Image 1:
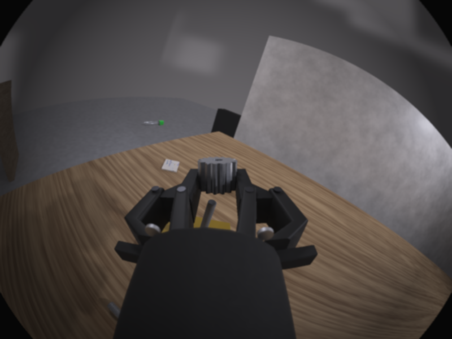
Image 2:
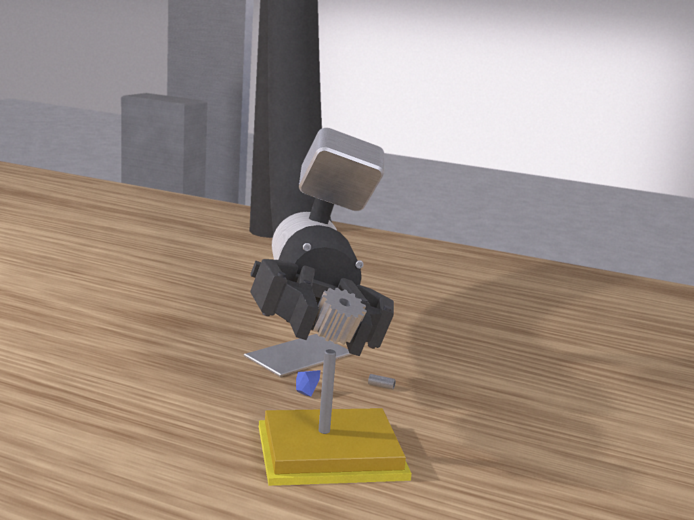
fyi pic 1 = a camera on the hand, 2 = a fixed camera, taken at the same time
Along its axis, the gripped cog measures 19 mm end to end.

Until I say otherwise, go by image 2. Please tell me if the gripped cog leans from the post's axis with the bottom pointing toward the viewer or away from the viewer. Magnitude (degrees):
13° away
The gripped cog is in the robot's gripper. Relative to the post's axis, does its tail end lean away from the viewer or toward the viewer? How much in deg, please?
13° toward
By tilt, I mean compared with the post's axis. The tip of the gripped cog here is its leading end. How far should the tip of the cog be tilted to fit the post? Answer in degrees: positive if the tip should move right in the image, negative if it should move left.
+18°
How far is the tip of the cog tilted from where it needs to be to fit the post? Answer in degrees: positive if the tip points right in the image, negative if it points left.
-18°
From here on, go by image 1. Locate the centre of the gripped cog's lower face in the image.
(217, 187)
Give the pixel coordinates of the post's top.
(212, 201)
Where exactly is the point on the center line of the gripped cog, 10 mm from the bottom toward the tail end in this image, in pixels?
(217, 173)
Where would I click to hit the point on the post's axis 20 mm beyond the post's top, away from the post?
(220, 179)
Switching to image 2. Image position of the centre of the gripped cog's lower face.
(331, 329)
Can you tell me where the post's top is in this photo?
(330, 351)
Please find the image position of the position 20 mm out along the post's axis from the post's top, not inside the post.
(332, 317)
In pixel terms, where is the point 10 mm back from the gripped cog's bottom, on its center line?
(338, 315)
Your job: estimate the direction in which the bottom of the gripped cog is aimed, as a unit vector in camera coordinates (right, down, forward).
[-0.37, 0.80, 0.48]
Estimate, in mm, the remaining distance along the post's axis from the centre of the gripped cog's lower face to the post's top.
13 mm
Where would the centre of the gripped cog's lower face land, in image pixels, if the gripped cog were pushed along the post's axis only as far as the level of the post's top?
(330, 351)
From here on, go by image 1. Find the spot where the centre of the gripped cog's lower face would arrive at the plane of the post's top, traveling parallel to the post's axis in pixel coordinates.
(212, 201)
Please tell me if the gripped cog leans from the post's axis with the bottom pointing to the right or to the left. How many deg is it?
18° right
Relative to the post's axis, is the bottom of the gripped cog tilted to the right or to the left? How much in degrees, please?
18° right
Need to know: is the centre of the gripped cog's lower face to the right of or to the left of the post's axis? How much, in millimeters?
0 mm
